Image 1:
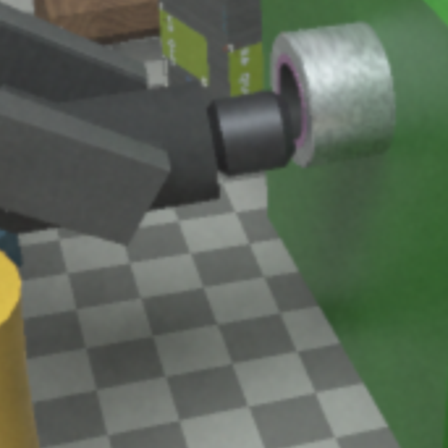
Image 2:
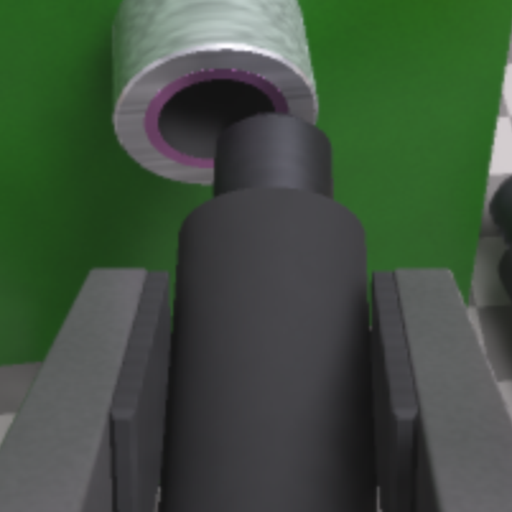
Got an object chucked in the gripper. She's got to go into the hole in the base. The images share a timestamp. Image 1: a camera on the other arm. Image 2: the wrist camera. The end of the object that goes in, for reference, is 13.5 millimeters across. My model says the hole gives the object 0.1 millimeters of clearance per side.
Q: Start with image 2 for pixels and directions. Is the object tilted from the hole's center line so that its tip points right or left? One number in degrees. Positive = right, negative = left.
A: 7
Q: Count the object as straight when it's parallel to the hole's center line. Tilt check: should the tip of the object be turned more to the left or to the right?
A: left
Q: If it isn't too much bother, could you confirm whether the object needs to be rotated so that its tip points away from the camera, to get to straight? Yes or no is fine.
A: Yes
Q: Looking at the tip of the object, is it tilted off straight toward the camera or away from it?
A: Toward
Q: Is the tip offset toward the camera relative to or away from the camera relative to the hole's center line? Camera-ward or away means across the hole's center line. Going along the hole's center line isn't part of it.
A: away
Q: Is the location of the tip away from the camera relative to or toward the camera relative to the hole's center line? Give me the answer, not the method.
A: away
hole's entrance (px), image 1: (290, 101)
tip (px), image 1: (289, 127)
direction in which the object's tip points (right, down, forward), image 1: [0.96, -0.19, 0.22]
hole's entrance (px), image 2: (217, 120)
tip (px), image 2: (273, 137)
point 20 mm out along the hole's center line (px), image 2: (231, 261)
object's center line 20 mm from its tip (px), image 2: (271, 289)
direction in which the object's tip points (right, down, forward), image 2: [0.00, -0.74, 0.67]
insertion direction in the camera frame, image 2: [-0.12, -0.68, 0.72]
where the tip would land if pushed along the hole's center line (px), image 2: (271, 122)
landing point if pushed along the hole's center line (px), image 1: (302, 124)
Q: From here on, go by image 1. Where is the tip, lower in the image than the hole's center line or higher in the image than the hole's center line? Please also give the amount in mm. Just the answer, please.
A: 4 mm lower
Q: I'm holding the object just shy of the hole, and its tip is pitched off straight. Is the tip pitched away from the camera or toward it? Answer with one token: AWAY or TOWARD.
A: TOWARD
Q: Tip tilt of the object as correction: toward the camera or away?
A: As correction, the tip should be tilted 8° away from the camera.
